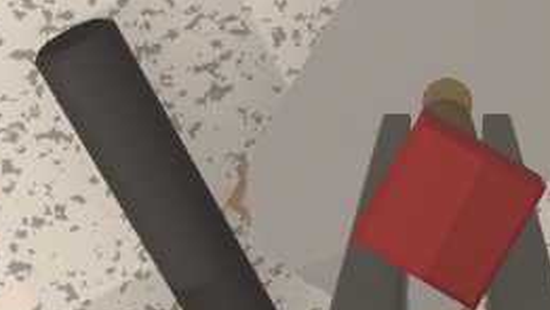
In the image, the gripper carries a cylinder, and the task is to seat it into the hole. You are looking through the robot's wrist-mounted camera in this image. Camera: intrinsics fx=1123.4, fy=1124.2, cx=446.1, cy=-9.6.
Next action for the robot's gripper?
It's lined up and straight, so push it straight in.
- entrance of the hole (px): (447, 103)
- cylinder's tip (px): (444, 126)
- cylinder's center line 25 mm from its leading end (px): (446, 155)
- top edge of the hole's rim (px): (447, 77)
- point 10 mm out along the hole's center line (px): (447, 109)
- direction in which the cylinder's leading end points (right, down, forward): [-0.01, 0.01, 1.00]

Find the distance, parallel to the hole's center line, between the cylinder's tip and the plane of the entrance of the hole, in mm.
Can't tell exactly when looking along the axis: roughly 22 to 40 mm. A look from the side would settle it.
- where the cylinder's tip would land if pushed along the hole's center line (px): (445, 103)
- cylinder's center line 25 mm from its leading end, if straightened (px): (444, 153)
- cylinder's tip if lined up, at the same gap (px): (447, 126)
